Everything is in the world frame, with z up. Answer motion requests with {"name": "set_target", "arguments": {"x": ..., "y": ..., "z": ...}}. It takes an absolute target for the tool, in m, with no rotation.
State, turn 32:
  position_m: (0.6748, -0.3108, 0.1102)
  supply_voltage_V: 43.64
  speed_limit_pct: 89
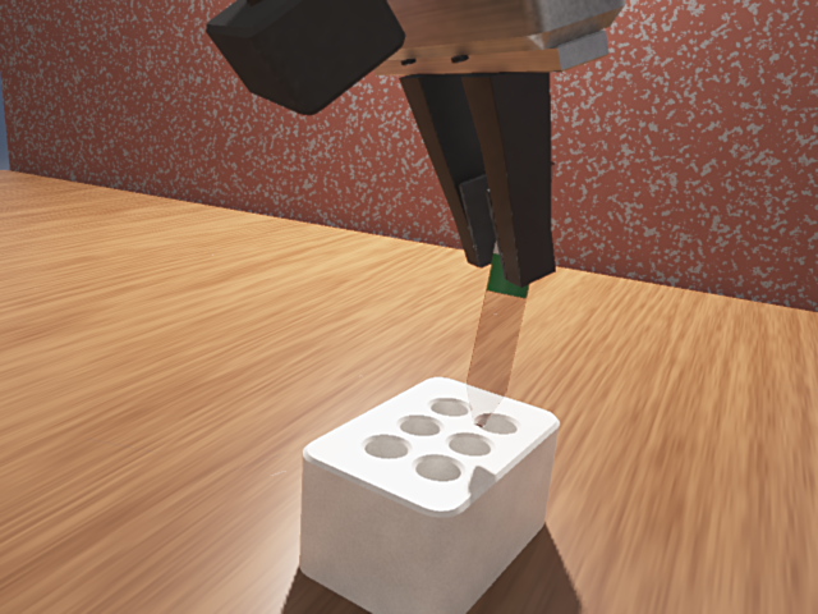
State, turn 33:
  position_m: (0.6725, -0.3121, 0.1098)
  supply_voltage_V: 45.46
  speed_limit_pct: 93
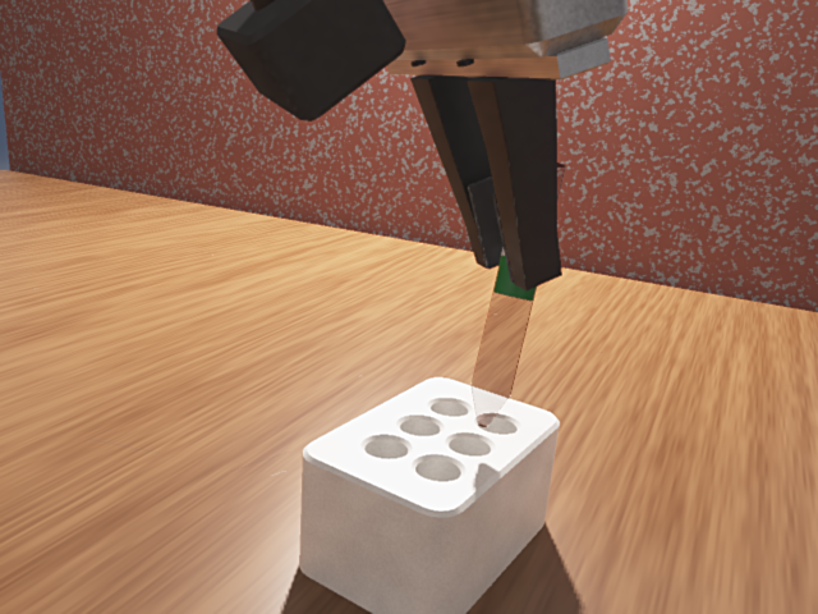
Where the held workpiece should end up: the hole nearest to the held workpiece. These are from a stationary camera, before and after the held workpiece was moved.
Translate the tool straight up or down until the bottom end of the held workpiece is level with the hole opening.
{"name": "set_target", "arguments": {"x": 0.6725, "y": -0.3121, "z": 0.1006}}

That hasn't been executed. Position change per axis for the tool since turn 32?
(-0.0023, -0.0013, -0.0004)

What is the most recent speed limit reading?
93%

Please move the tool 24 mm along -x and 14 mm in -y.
{"name": "set_target", "arguments": {"x": 0.6485, "y": -0.3261, "z": 0.1098}}
